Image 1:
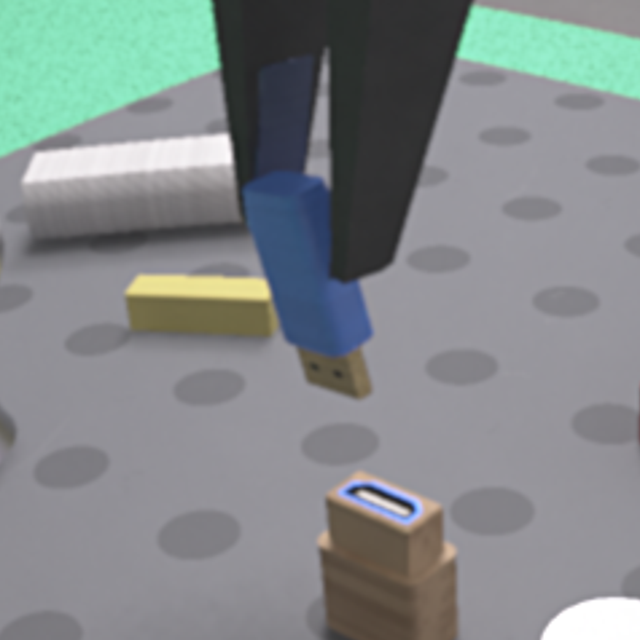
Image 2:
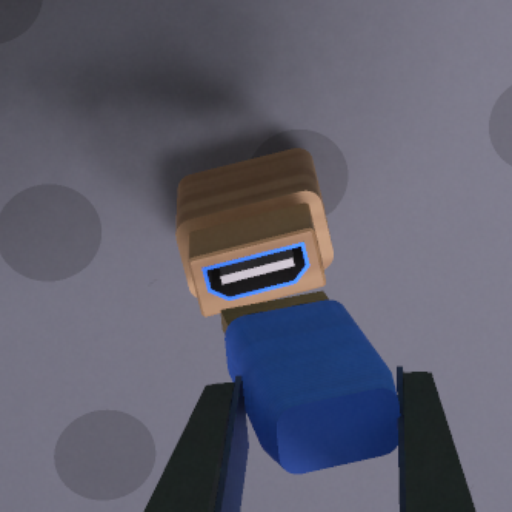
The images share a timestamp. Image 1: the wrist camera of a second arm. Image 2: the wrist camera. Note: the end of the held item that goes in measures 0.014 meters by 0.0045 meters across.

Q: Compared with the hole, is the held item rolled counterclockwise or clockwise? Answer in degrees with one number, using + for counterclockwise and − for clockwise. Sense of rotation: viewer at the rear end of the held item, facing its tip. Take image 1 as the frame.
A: -8
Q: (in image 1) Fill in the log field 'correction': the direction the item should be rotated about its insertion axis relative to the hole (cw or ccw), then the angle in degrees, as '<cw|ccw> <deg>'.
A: ccw 8
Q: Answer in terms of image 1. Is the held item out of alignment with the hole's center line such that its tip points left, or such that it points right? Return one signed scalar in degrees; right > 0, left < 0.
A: 11
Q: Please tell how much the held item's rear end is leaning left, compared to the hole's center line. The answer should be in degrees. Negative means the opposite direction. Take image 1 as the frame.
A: 11
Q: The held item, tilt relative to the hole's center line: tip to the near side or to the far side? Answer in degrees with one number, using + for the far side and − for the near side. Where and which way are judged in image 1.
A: -3
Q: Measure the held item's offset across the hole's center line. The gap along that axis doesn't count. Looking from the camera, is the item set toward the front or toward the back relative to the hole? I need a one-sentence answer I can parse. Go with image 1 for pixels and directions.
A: It is set toward the front.
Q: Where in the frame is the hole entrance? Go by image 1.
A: (383, 499)
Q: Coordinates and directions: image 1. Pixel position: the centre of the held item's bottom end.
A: (343, 386)
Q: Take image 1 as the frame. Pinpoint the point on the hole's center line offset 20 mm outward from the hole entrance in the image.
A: (376, 401)
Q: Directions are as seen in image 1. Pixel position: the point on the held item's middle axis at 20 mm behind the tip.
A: (311, 278)
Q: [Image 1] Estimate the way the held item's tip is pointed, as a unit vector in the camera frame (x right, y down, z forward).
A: [0.25, 0.79, 0.56]
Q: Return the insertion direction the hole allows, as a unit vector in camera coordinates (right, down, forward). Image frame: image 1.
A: [0.06, 0.78, 0.62]
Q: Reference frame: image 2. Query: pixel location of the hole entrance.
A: (257, 273)
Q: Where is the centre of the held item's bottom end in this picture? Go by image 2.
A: (273, 315)
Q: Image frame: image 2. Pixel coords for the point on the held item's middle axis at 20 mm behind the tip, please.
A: (306, 372)
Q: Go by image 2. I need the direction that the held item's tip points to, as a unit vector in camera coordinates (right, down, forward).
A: [-0.29, -0.08, 0.95]
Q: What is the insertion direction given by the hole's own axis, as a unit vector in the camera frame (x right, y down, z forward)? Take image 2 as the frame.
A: [-0.14, -0.20, 0.97]
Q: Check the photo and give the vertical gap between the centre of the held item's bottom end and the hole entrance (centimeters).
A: 2.5
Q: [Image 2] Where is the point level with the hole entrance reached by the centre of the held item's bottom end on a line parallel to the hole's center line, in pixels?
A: (265, 238)
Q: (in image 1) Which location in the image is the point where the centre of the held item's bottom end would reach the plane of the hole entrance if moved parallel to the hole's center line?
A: (353, 509)
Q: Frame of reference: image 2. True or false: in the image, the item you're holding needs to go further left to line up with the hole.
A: True
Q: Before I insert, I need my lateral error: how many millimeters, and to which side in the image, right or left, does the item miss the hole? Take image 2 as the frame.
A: 2 mm, right
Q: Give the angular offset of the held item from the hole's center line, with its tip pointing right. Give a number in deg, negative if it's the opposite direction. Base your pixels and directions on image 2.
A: -9
